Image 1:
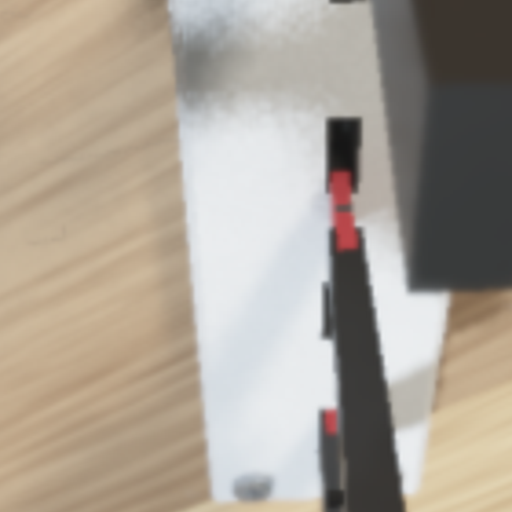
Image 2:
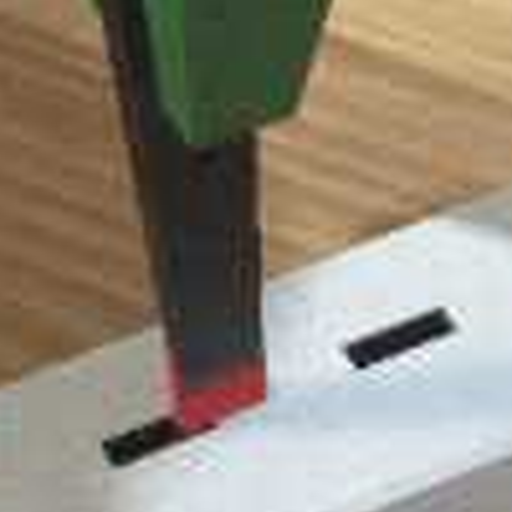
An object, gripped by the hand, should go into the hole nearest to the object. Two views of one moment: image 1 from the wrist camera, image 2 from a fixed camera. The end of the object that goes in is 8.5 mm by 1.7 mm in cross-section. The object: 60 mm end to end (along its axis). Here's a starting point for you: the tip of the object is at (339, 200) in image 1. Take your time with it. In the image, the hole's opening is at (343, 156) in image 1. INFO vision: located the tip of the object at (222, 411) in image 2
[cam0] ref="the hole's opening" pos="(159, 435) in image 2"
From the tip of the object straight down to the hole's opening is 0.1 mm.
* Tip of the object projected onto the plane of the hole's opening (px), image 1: (338, 199)
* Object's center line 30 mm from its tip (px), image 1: (365, 450)
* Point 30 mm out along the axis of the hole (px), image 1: (372, 408)
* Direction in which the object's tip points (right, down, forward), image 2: [0.02, 0.64, 0.77]
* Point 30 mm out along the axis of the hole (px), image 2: (129, 201)
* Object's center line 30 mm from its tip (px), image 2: (196, 176)
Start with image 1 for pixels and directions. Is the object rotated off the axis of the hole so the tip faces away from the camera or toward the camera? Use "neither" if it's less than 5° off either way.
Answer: neither
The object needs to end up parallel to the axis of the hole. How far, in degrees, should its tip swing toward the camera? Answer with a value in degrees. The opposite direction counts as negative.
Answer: 0
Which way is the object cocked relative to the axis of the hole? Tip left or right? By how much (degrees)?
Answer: 0°
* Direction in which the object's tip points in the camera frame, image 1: [-0.03, -0.74, 0.67]
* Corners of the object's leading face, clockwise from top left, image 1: (331, 172), (347, 171), (346, 227), (330, 228)
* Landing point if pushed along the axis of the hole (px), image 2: (222, 412)
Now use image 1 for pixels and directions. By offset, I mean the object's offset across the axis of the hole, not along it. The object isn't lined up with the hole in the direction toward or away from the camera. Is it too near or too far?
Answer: Too far
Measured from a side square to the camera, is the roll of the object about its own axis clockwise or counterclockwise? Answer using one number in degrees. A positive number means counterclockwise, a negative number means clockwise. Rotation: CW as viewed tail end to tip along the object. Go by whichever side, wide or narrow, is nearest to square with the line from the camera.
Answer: -5
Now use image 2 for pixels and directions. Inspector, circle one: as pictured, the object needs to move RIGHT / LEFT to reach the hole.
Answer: Left
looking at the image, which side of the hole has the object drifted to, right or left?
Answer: right
